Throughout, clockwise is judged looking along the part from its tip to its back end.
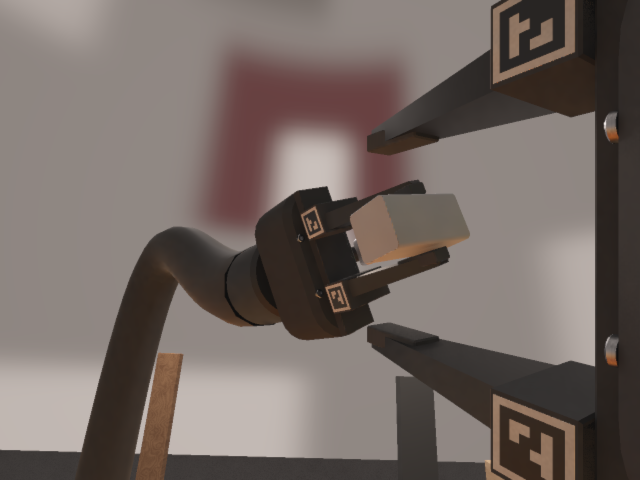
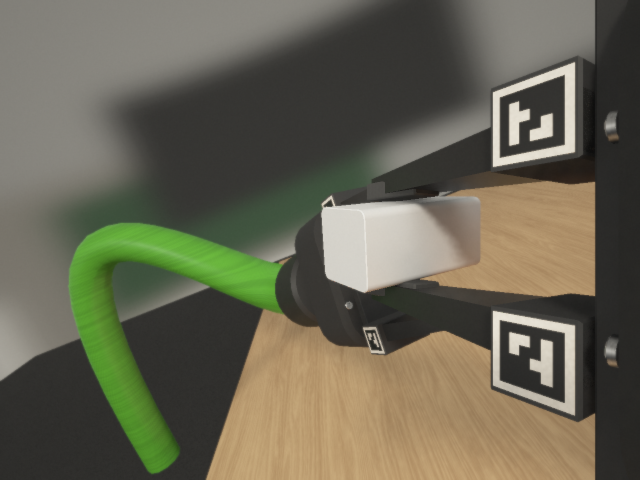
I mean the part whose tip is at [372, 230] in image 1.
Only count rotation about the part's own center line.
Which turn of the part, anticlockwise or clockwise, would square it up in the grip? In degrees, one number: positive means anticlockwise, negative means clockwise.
-6
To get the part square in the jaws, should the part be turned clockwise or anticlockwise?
Clockwise
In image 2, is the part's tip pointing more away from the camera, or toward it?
Away
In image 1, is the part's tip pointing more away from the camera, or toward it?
Toward
